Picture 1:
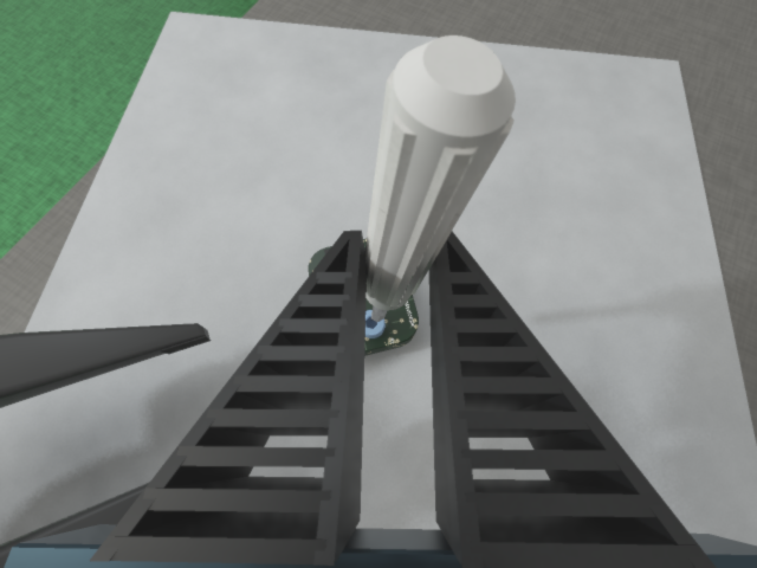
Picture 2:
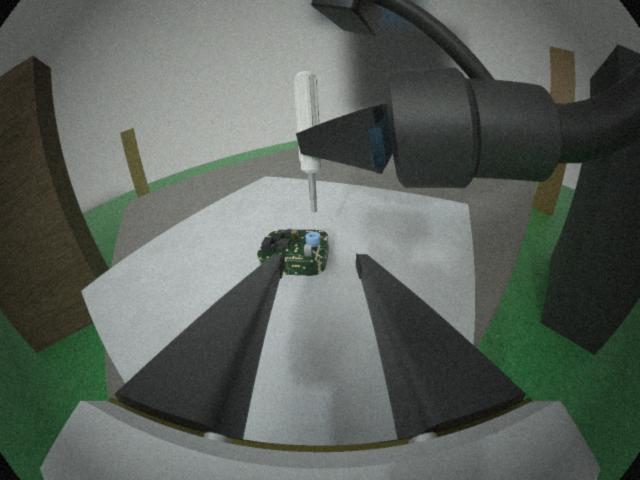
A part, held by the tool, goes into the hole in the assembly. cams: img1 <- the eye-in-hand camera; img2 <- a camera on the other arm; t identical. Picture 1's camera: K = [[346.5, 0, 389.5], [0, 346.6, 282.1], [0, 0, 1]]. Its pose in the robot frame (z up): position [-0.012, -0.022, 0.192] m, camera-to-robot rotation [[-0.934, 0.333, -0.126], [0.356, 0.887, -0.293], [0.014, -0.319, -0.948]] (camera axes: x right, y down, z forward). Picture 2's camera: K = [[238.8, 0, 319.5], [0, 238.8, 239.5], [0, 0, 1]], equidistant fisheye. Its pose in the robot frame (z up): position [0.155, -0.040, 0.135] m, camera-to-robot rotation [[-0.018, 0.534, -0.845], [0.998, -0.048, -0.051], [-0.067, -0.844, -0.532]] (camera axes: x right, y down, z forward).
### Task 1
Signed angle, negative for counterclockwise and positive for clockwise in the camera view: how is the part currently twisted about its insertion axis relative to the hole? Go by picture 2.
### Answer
15°
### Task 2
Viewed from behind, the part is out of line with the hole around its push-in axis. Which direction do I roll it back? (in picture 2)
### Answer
Counterclockwise
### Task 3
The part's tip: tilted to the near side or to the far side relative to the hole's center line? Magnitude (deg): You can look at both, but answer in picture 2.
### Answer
Near side, 6 degrees
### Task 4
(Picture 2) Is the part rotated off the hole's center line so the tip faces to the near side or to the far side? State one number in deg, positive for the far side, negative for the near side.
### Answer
-6
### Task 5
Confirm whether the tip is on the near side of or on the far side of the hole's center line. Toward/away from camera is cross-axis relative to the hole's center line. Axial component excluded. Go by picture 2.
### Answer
Far side
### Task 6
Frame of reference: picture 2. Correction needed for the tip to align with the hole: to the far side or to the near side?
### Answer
Near side
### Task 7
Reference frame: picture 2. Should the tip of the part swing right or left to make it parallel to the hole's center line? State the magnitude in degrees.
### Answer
Right, 1 degree
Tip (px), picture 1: (377, 315)
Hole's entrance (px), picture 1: (371, 322)
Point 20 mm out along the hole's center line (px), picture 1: (369, 312)
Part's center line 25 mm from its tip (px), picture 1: (384, 297)
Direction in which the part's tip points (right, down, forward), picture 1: [-0.12, 0.35, 0.93]
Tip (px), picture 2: (314, 211)
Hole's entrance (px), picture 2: (312, 235)
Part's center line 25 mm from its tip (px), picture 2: (312, 181)
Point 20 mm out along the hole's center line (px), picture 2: (310, 214)
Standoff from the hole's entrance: 21.1 mm
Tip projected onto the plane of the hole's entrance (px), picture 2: (316, 233)
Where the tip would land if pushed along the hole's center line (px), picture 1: (378, 326)
